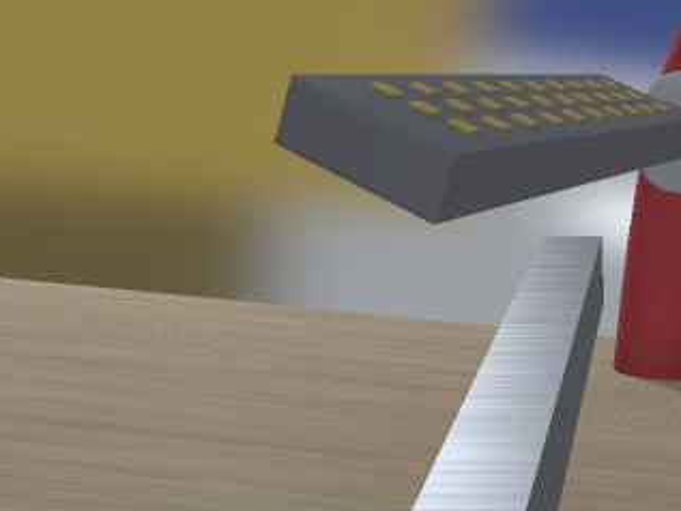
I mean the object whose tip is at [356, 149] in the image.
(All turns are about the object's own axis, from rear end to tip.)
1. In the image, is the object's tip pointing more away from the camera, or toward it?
Toward
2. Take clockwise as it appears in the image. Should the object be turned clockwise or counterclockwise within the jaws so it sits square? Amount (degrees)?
18 deg counterclockwise
